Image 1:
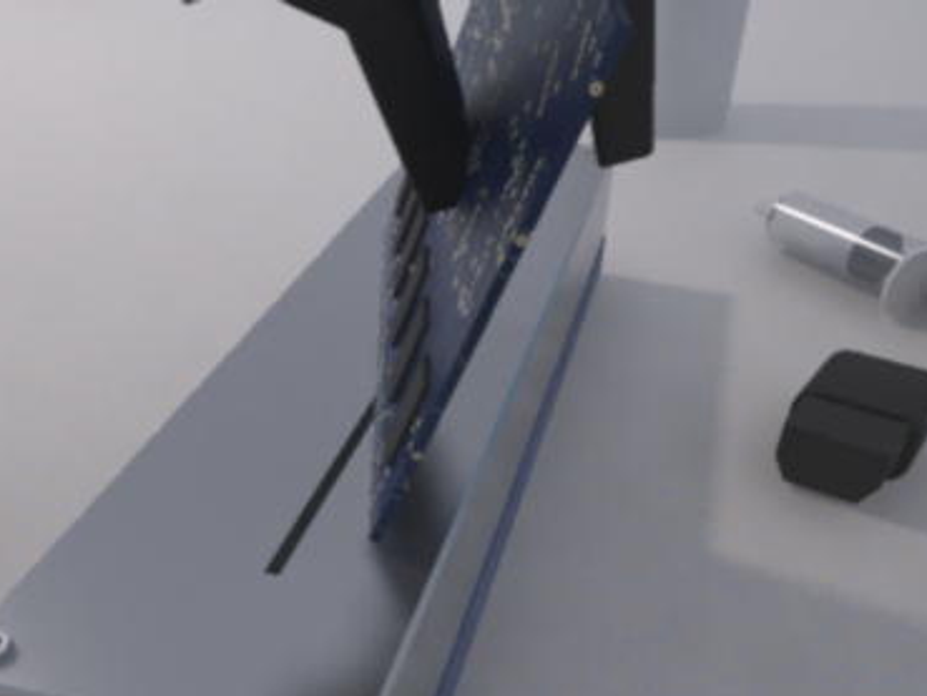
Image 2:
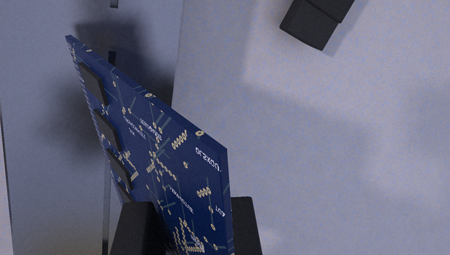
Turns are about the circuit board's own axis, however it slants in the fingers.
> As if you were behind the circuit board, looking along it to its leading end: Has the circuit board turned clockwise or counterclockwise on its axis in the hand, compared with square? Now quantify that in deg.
counterclockwise, 2 degrees

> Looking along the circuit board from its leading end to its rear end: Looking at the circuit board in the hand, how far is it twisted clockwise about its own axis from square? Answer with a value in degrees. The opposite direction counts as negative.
2

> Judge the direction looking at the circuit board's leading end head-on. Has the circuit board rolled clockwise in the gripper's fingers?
yes
